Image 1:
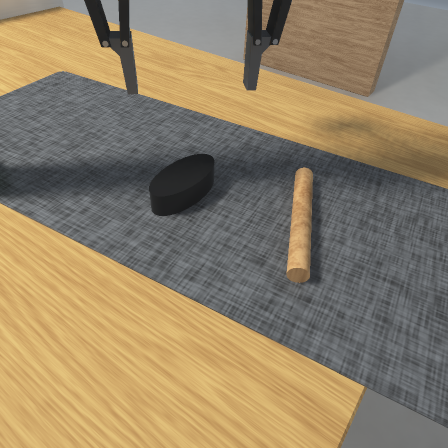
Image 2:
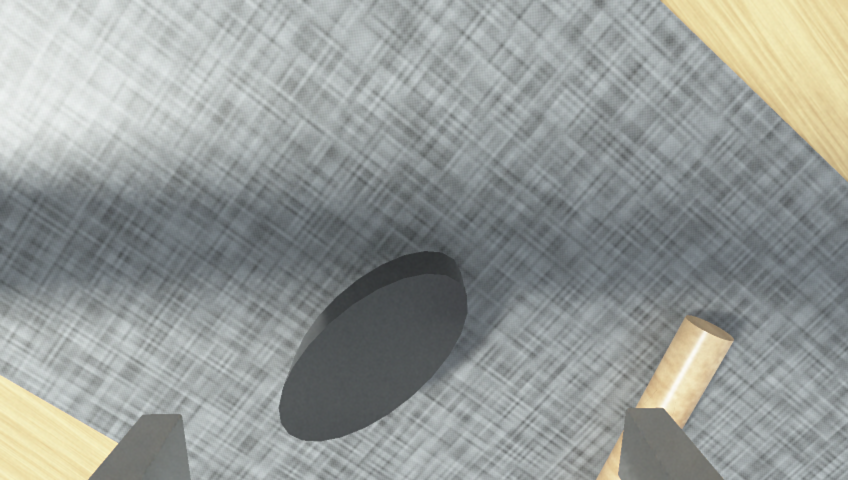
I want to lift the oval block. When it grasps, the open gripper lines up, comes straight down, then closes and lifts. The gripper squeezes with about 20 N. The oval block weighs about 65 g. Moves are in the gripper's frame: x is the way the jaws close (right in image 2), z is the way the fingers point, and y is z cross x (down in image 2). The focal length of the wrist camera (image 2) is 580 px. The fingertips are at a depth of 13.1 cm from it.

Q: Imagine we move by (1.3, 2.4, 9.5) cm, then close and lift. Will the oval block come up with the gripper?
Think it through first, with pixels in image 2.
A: Open fingertips: (315, 345) and (563, 343)
Their height above the table: 0.9 cm
Way in: a finger hits the oval block at (310, 386).
Answer: No.
